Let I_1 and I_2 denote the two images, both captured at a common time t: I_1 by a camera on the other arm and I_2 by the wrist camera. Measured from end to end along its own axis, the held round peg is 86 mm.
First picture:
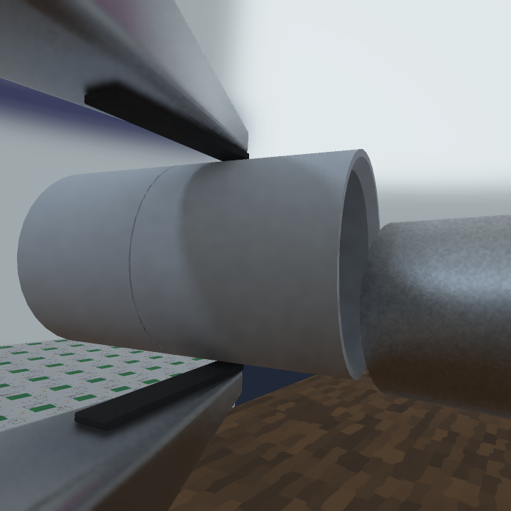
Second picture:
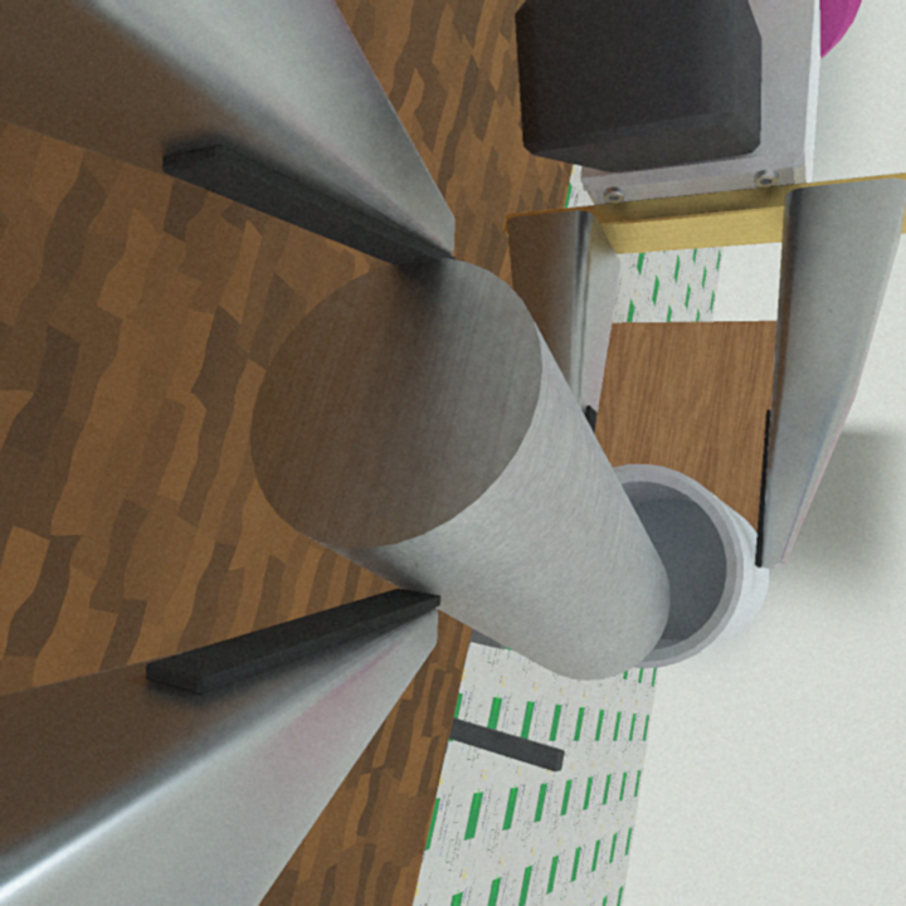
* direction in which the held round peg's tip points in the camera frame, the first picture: [-0.78, 0.02, 0.63]
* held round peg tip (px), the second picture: (586, 595)
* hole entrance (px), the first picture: (363, 264)
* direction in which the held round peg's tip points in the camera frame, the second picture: [0.38, 0.40, 0.84]
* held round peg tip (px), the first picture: (396, 307)
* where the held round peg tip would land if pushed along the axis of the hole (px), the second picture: (593, 595)
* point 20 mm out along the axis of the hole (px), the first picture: (493, 267)
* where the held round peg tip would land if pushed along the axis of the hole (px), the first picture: (369, 305)

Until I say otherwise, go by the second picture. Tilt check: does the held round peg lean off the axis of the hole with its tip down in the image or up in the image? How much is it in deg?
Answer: down, 14°

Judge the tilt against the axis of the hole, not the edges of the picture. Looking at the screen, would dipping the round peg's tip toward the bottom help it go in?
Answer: No
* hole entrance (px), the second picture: (636, 563)

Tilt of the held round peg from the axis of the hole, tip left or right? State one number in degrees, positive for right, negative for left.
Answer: -3

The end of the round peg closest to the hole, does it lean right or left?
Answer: It leans left.
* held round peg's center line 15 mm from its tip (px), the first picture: (486, 312)

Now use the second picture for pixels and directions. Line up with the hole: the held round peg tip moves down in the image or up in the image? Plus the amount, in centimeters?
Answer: up, 0.6 cm

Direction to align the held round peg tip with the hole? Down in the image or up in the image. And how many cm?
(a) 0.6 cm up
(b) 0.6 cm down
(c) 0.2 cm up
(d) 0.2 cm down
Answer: a
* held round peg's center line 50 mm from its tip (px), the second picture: (503, 511)
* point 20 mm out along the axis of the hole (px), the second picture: (609, 560)

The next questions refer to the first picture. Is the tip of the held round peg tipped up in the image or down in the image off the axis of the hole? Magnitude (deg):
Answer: down, 1°
